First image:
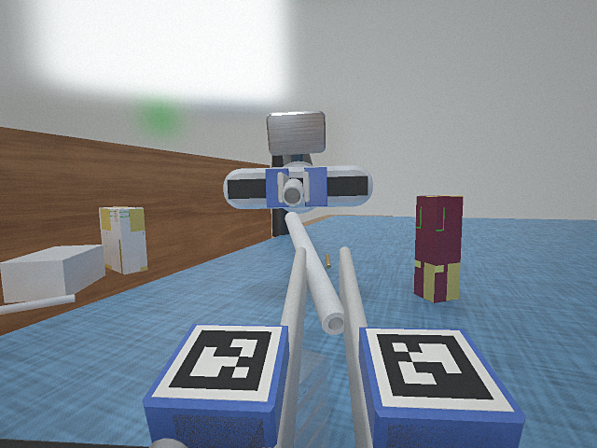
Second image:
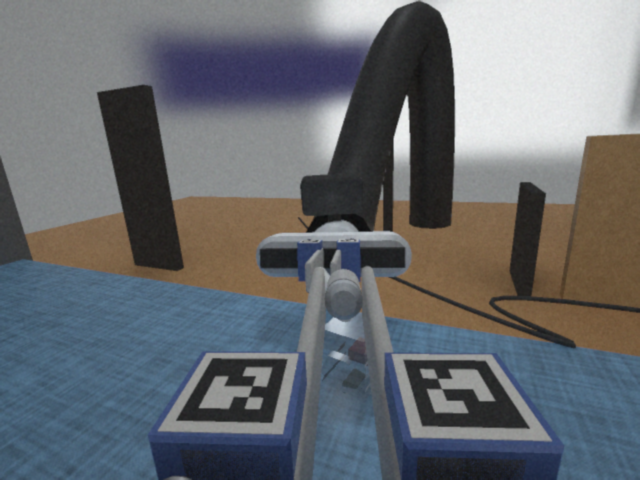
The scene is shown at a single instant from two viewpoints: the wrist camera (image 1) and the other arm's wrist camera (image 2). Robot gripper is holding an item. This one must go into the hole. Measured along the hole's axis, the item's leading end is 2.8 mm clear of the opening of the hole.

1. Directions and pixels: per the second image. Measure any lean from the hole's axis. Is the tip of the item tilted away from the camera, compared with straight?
No
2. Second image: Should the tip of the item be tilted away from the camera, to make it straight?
Yes
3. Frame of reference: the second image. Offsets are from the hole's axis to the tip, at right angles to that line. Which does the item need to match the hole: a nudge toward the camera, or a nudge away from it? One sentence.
It needs a nudge toward the camera.
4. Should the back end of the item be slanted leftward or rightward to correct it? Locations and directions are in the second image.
It should be slanted rightward.
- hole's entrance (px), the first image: [292, 196]
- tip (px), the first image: [291, 218]
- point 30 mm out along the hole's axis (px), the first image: [289, 210]
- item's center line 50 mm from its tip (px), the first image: [308, 257]
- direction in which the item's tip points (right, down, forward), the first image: [-0.14, -0.32, 0.94]
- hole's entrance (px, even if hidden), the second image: [343, 284]
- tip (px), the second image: [345, 312]
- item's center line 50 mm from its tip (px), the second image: [328, 285]
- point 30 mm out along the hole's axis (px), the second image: [343, 269]
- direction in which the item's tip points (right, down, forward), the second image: [0.10, 0.06, -0.99]
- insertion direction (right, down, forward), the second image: [-0.07, 0.09, -0.99]
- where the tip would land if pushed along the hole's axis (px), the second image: [345, 315]
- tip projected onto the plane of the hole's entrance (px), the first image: [292, 216]
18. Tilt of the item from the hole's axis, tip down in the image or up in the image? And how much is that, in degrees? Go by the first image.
up, 1°
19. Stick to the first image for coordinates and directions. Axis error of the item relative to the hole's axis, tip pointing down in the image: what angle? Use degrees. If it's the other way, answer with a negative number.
-1
